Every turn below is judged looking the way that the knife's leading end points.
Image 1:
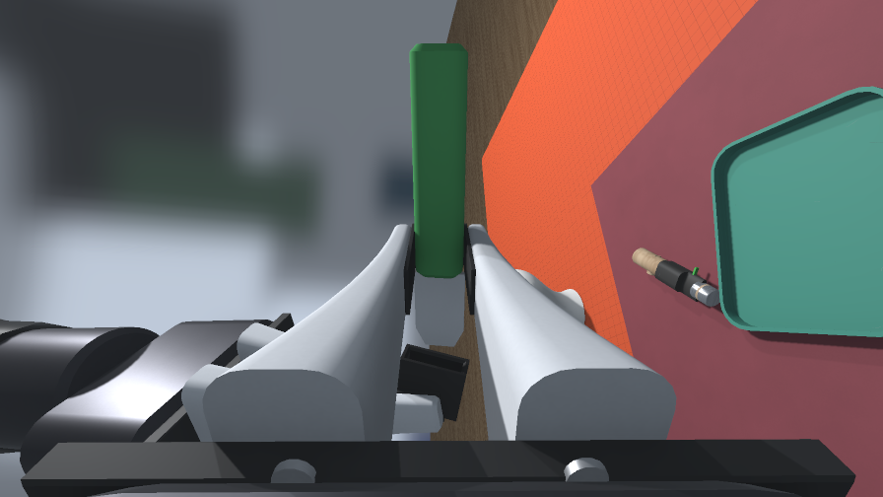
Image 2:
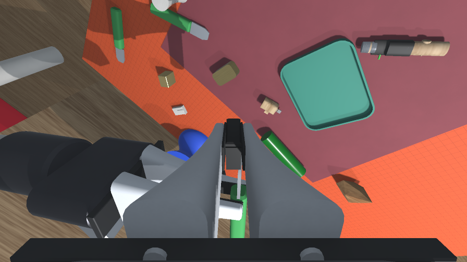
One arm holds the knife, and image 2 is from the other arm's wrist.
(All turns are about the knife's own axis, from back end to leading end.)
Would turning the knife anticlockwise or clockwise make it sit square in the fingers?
Anticlockwise

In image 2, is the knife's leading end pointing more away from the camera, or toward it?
Toward
